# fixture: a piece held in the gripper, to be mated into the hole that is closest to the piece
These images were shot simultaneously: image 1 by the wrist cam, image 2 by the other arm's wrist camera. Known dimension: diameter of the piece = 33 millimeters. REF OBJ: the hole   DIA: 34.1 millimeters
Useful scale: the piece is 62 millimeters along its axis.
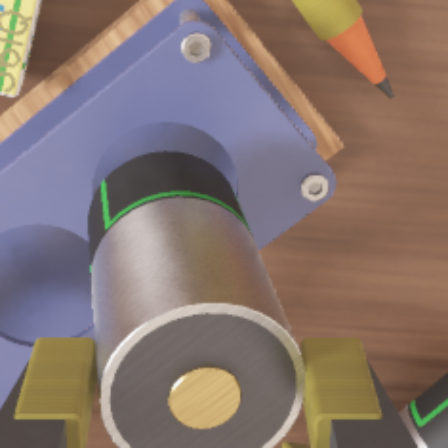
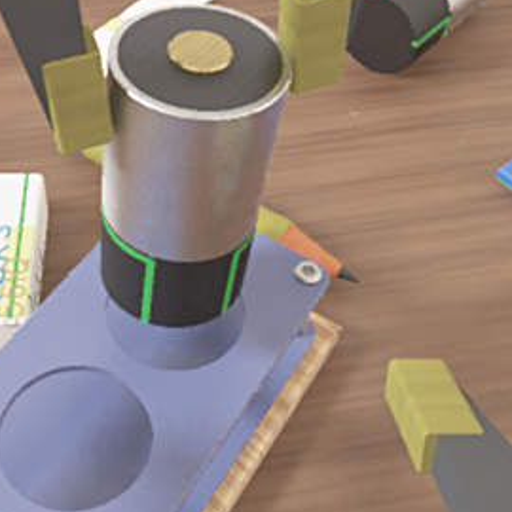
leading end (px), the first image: (164, 220)
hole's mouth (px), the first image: (165, 190)
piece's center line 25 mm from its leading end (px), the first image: (177, 278)
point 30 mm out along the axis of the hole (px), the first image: (171, 252)
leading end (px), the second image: (171, 268)
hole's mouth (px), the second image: (175, 309)
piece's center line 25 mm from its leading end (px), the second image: (181, 194)
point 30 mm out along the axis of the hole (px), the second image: (177, 230)
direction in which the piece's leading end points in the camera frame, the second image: [-0.06, 0.69, 0.72]
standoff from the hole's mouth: 16.2 mm
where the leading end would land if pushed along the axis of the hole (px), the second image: (170, 309)
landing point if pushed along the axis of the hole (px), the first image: (161, 189)

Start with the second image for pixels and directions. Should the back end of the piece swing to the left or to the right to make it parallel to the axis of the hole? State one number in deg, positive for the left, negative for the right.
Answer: +4

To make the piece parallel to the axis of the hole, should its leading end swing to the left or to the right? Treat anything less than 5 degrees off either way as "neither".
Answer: neither

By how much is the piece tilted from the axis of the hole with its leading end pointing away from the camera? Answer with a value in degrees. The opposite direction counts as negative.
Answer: -1
